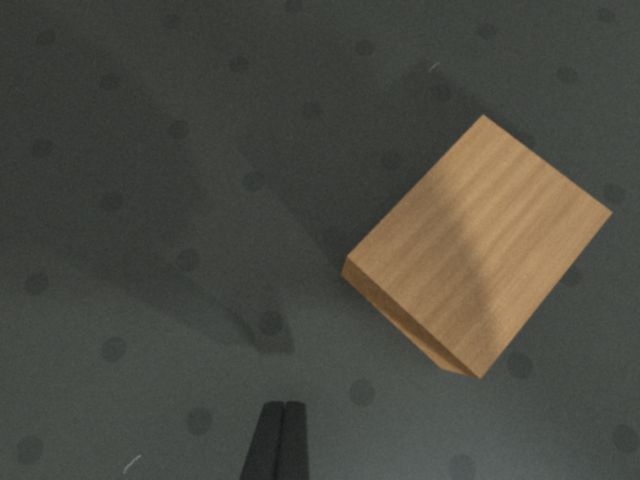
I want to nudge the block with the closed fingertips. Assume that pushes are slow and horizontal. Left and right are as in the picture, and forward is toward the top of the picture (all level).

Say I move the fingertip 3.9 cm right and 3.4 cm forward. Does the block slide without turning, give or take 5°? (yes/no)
yes

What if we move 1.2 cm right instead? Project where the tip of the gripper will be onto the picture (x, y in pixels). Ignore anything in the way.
(325, 406)

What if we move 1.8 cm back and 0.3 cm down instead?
(284, 472)
